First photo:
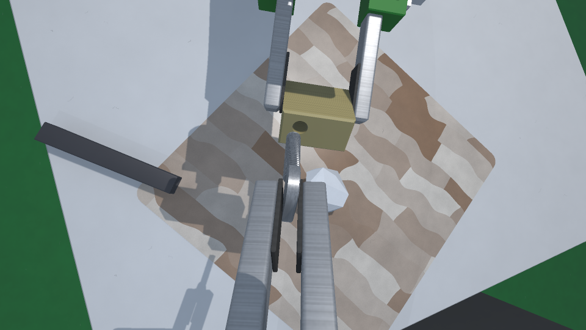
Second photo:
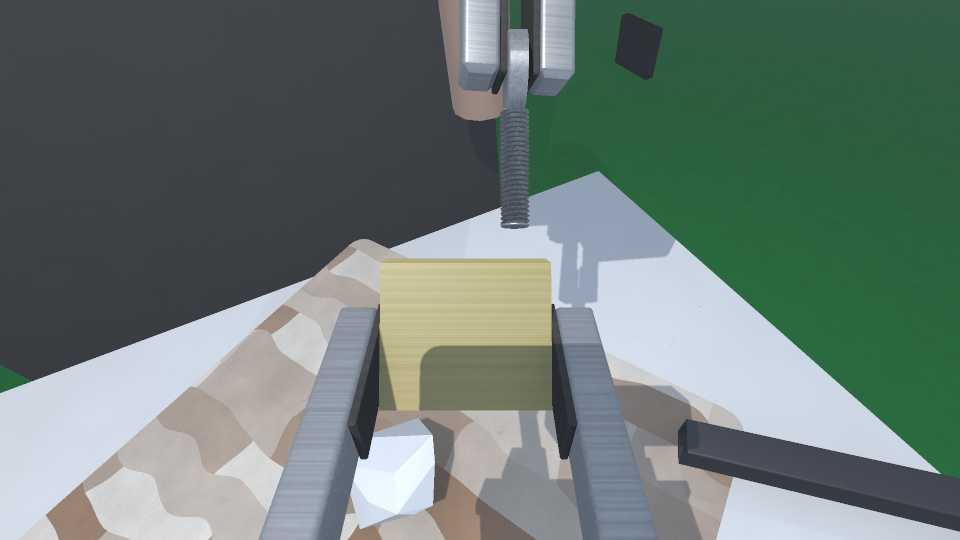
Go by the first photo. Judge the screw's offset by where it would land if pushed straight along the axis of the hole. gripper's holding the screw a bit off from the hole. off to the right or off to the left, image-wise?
to the left
